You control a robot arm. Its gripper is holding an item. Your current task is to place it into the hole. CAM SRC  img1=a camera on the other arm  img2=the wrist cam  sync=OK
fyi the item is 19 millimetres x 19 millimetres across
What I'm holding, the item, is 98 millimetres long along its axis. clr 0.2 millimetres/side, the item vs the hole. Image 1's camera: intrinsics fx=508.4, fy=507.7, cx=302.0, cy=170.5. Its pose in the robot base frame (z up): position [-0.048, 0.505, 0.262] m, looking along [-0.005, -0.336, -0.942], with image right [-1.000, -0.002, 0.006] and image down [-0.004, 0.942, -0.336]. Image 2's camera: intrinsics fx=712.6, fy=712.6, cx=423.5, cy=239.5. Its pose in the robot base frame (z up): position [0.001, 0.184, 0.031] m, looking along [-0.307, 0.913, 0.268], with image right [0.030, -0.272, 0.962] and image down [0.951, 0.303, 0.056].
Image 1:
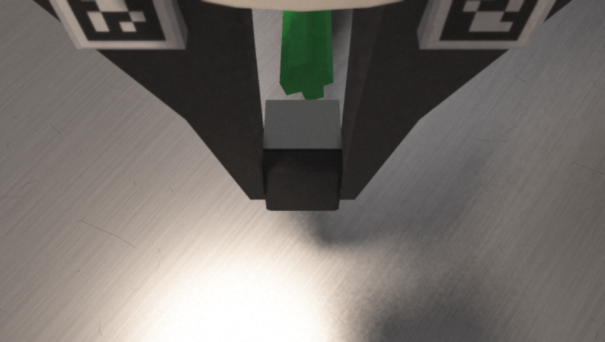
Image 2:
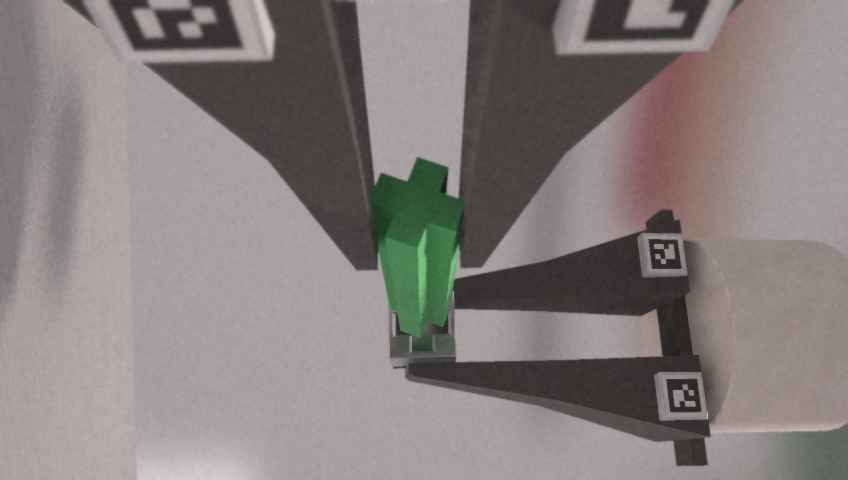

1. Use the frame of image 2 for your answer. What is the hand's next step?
Roll the item 21.2° anticlockwise, as seen from its tail end. Shift the item 1.5 mm toward the bottom of the picture. Then push it straight in.
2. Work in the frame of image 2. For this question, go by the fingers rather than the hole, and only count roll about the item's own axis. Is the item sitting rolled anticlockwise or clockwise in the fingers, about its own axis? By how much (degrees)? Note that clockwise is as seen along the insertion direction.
21.2° clockwise
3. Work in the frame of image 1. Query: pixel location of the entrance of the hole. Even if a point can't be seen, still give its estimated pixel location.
(302, 123)
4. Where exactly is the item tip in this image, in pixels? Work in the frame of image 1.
(306, 83)
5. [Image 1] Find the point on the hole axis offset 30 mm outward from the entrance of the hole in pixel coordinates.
(302, 65)
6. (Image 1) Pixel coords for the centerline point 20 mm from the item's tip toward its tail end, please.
(306, 47)
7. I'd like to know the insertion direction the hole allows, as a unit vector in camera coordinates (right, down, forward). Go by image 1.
[0.00, 0.80, -0.60]
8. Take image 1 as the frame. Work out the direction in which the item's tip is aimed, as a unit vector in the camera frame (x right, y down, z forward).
[-0.01, 0.82, -0.58]
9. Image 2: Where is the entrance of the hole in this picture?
(421, 324)
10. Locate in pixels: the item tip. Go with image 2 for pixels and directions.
(419, 307)
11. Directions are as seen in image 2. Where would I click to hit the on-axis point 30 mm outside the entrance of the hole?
(419, 305)
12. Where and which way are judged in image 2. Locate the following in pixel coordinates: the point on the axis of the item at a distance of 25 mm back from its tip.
(419, 289)
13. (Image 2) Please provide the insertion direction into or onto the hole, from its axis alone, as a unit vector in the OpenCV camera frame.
[0.02, 0.31, 0.95]
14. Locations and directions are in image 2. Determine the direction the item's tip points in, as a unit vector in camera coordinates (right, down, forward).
[0.00, 0.32, 0.95]
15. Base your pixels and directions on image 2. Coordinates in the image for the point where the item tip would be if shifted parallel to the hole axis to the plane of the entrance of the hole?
(421, 319)
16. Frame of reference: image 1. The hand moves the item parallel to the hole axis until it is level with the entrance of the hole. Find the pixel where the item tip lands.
(306, 123)
